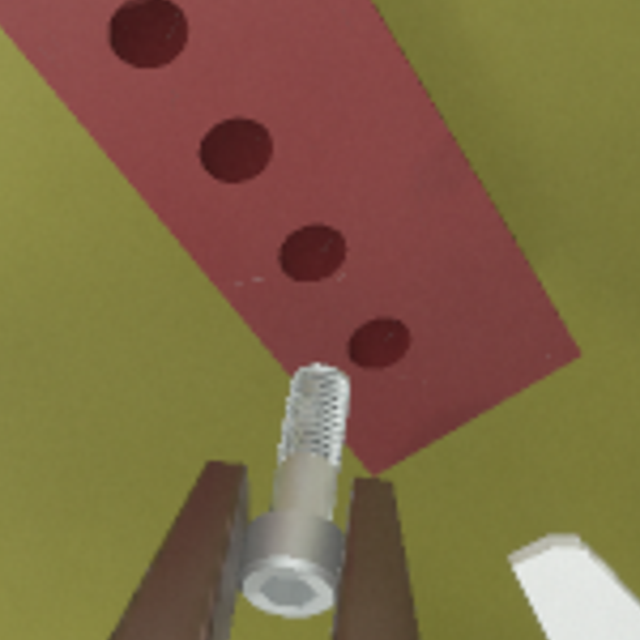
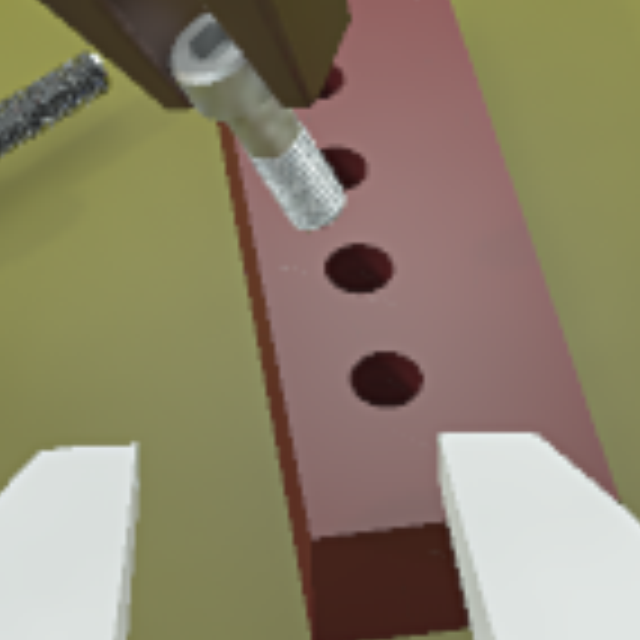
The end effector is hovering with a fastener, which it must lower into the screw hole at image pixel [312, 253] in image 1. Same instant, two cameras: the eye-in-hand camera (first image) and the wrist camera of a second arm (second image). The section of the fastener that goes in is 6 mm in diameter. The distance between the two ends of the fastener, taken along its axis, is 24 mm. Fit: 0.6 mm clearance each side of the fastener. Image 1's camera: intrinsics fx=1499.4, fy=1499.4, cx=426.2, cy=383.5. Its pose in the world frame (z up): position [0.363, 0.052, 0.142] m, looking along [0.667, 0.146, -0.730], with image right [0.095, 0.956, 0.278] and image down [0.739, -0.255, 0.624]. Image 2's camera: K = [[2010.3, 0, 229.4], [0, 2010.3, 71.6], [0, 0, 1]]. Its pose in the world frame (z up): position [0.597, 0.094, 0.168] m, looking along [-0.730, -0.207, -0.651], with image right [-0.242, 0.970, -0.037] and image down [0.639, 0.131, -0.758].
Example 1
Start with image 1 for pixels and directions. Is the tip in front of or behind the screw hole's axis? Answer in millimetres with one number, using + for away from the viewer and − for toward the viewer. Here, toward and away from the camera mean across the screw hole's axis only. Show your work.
Image 1: tip at [321, 382], screw hole at [312, 253]
Image 2: tip at [318, 208], screw hole at [359, 268]
Let g be the gap along the axis, d the offset away from image 1's camera, and s the offset to the right in image 1
s ≈ -3.8 mm
In image 1 it looks 12.0 mm out along the axis: 0.6 g + 0.8 d + 0.02 s = 12.0
In image 2 it looks 5.7 mm out along the axis: 0.69 g - 0.72 d - 0.04 s = 5.7
Solving: g = 13.3 mm, d = 5.1 mm
So: 5.1
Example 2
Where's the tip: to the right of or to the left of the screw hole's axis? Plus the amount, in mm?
3.8 mm left
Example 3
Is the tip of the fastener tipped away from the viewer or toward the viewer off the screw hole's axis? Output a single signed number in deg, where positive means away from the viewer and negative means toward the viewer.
-5
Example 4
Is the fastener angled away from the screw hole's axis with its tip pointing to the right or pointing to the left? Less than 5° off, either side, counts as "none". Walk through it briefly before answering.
Tip at [321, 382]
20 mm back along its center line: [294, 552]
If it were straight, that would be at [372, 522]
The difference has a component of 84.8 px to the left
At about 11.23 px/mm, that's 84.8 / 11.23 = 7.6 mm
Its tail end leans asin(7.6 / 20) = 22° that way, so its tip points to the right
So: Right
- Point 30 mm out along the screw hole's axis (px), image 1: [388, 444]
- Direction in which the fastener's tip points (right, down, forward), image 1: [0.08, -0.77, 0.64]
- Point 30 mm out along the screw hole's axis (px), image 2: [360, 45]
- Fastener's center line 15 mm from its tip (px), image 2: [255, 108]
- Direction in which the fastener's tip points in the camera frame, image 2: [0.42, 0.66, 0.62]
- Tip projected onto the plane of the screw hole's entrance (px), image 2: [319, 302]
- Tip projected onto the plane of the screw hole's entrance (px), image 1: [292, 302]
